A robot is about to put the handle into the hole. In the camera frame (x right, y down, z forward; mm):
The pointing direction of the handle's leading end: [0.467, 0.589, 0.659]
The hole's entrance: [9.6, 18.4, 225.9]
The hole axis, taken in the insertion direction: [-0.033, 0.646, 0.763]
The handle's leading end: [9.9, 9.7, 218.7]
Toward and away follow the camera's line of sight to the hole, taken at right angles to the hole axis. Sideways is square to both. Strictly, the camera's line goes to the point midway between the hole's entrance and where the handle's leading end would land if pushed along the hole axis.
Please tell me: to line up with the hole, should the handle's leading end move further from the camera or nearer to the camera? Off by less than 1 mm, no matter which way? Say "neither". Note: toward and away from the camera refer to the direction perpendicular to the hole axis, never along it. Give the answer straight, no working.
Nearer

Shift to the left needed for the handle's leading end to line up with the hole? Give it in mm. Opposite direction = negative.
-0.3

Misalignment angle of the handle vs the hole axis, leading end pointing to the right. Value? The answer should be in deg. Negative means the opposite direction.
30
